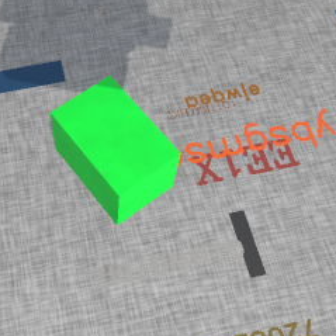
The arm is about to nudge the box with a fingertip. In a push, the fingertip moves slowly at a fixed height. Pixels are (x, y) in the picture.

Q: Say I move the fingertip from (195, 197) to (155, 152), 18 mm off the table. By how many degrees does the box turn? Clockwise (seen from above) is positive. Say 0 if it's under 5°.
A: -24
